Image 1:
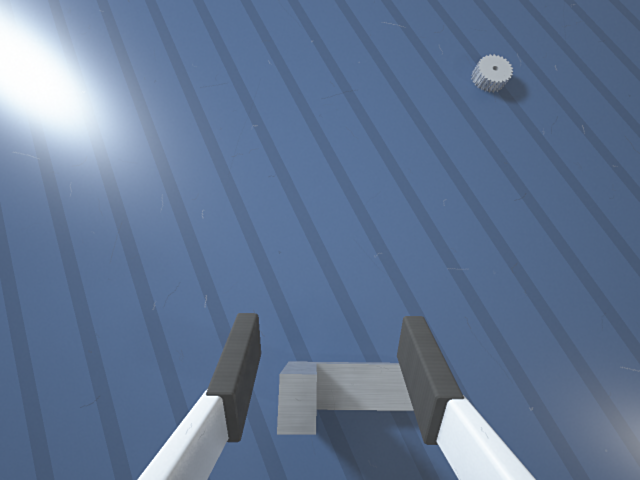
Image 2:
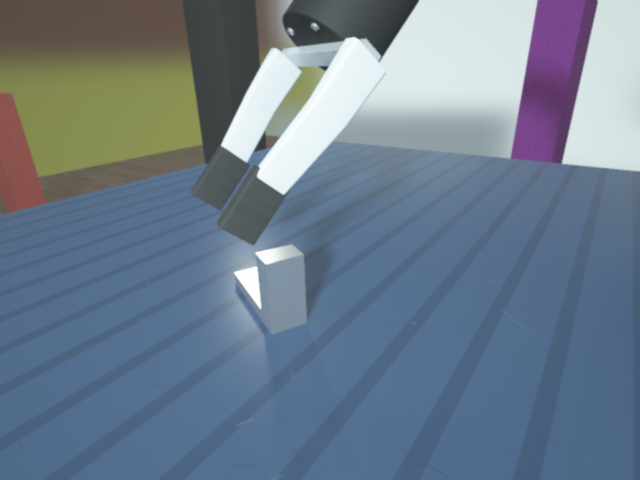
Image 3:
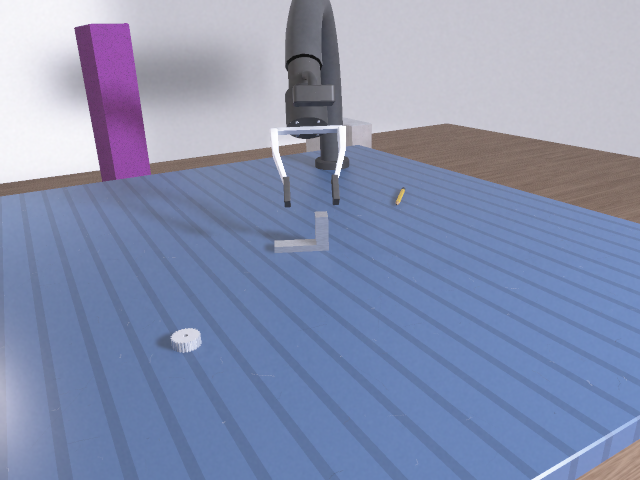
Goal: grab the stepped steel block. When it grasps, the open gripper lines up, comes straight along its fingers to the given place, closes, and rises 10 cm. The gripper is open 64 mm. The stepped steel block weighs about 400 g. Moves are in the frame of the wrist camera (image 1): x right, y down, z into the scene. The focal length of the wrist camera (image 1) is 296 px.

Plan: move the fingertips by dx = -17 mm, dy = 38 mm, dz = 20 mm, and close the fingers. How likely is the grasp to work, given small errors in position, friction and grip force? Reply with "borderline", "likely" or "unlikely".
likely
